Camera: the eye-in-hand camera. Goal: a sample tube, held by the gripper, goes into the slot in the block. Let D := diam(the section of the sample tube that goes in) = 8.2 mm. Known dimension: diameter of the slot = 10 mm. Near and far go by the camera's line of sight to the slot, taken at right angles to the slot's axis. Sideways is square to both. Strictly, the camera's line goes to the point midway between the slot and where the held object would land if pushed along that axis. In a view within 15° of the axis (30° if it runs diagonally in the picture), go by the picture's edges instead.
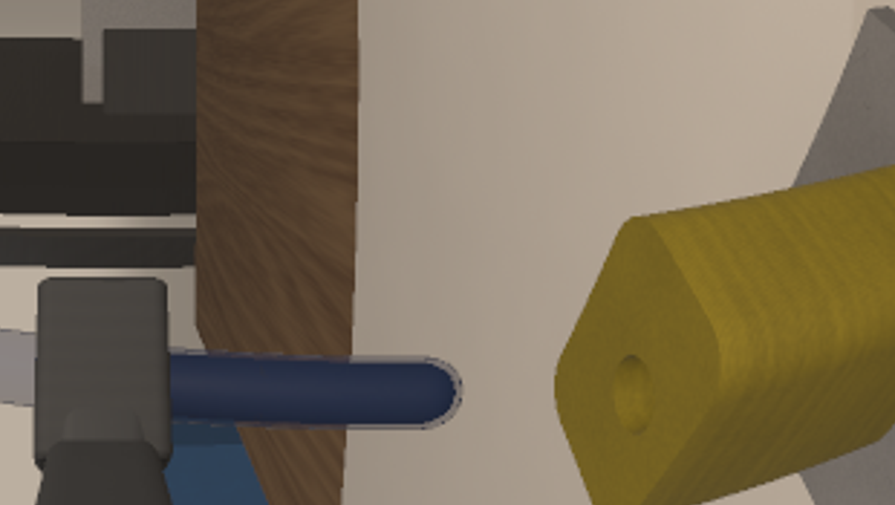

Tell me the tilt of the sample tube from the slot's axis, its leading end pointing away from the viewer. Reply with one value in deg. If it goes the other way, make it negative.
-1.3

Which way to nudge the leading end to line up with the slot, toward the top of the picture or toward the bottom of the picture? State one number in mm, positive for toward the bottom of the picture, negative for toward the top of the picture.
+3.9

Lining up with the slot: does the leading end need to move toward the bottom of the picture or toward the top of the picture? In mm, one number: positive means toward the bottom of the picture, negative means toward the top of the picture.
+3.9

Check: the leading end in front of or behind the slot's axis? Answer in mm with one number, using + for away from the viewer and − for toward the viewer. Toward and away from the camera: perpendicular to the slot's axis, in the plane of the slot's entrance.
-3.2

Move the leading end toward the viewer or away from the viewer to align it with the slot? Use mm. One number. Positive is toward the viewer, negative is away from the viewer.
-3.2

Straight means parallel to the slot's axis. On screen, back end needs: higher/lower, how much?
Lower, 6.3°
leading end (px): x=460, y=392
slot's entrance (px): x=633, y=394
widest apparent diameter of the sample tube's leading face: 33 px
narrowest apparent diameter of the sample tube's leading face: 11 px
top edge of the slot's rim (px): x=628, y=355
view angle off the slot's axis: 60.3°
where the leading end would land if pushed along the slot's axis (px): x=643, y=360
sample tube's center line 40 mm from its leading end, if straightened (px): x=88, y=416
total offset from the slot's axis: 5.1 mm
